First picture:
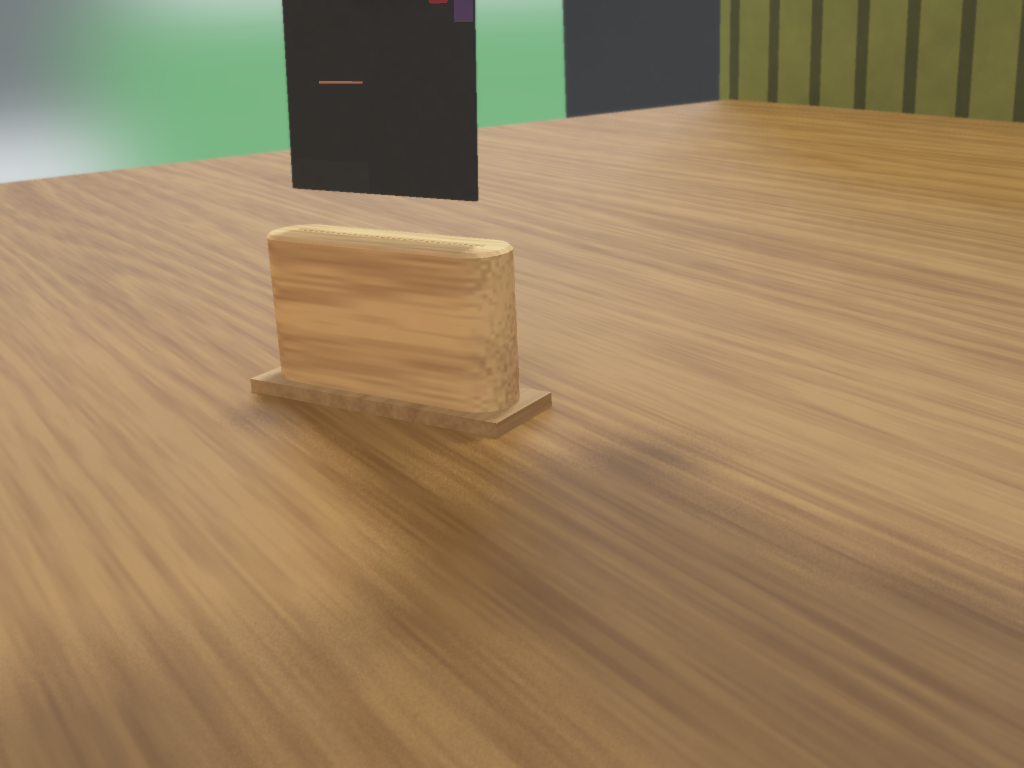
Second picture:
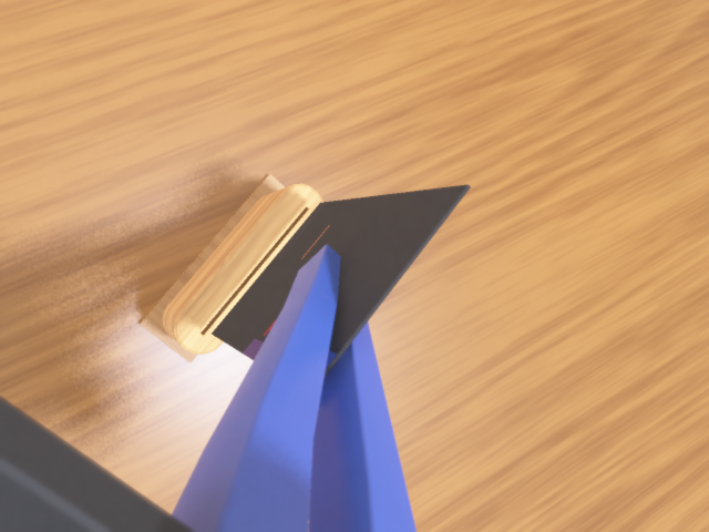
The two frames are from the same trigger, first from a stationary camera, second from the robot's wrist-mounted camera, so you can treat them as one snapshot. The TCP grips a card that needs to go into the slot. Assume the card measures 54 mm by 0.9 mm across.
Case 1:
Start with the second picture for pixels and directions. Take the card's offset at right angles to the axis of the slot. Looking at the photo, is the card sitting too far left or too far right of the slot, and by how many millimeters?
Too far right, 1 mm
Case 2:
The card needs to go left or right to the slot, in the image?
Left
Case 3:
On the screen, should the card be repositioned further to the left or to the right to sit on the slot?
It should be repositioned further to the left.
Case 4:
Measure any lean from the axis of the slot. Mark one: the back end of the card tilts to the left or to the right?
right
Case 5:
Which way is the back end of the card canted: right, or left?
It's canted right.
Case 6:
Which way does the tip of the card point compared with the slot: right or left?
Left
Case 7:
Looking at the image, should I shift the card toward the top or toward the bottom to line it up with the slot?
Shift it toward the bottom of the image.
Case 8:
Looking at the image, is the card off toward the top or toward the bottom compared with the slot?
It's off toward the top of the image.
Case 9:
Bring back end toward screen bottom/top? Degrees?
Toward screen top, 2°
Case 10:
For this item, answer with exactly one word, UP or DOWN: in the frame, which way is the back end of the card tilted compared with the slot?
DOWN
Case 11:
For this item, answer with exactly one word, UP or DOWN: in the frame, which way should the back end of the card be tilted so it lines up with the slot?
UP
